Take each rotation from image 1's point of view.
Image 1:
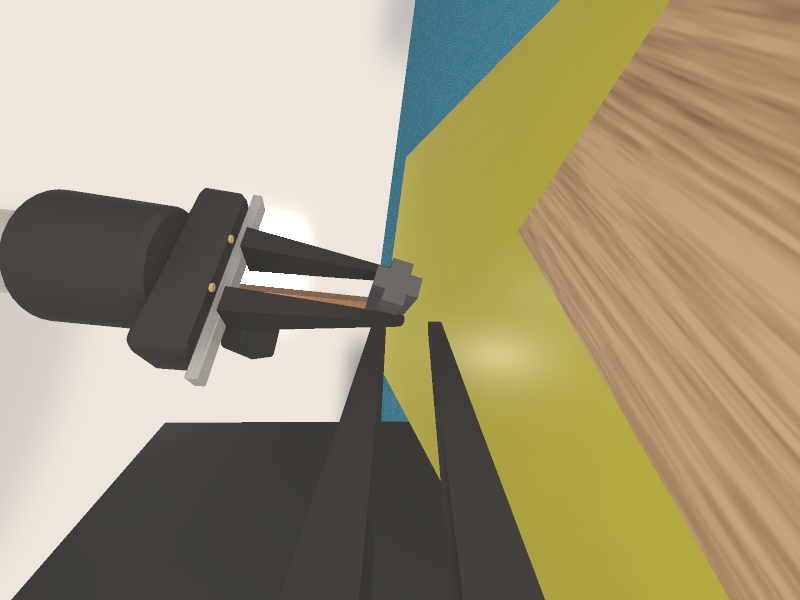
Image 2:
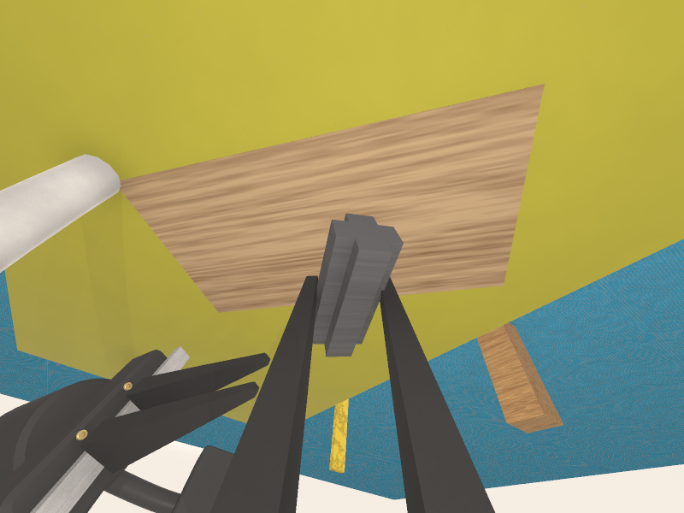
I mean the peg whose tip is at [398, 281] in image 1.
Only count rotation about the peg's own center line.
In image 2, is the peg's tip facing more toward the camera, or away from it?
Away
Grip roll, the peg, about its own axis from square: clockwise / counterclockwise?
Clockwise
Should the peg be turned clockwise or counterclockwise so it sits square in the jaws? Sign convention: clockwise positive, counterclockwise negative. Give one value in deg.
-9.9
